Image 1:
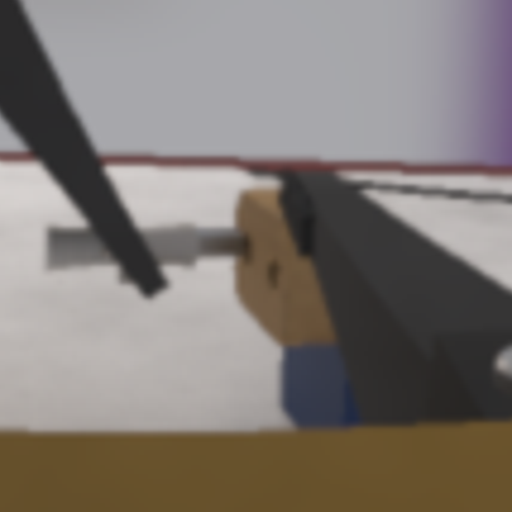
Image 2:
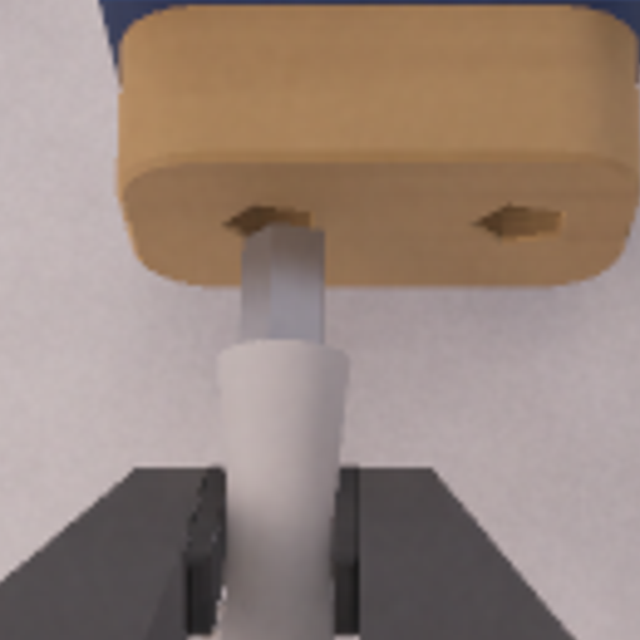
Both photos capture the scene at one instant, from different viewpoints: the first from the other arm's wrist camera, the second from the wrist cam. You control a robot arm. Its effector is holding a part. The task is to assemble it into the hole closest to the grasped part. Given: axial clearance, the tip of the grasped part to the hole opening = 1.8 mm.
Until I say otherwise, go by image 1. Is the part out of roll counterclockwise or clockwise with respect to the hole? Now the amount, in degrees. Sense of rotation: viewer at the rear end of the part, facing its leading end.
Hard to tell from this view: probably between 23° clockwise and 5° counterclockwise. A closer look or another angle would help.
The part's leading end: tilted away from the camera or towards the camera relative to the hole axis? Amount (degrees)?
Towards, 1°
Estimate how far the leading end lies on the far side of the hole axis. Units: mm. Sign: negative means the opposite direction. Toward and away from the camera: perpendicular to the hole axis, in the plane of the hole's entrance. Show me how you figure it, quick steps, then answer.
Image 1: leading end at x=240, y=243, hole at x=247, y=249
Image 2: leading end at x=288, y=239, hole at x=272, y=225
Let g be the gap along the axis, d the offset away from image 1's camera, and s the offset downward in image 1
s ≈ -1.3 mm
In image 1 it looks 1.3 mm out along the axis: 0.97 g + 0.26 d = 1.3
In image 2 it looks 1.1 mm across the axis (right is positive): -0.96 d + 0.3 s = 1.1
Solving: g = 1.8 mm, d = -1.6 mm
Final answer: -1.6
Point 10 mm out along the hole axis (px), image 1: x=196, y=251
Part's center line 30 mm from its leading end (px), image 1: x=82, y=247
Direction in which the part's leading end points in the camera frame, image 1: [0.99, -0.01, 0.15]
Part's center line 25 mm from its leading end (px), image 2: x=278, y=585
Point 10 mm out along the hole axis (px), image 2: x=270, y=357
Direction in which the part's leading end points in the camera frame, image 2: [0.02, -0.95, 0.30]
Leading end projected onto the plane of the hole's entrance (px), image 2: x=288, y=216
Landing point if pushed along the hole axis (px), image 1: x=249, y=243
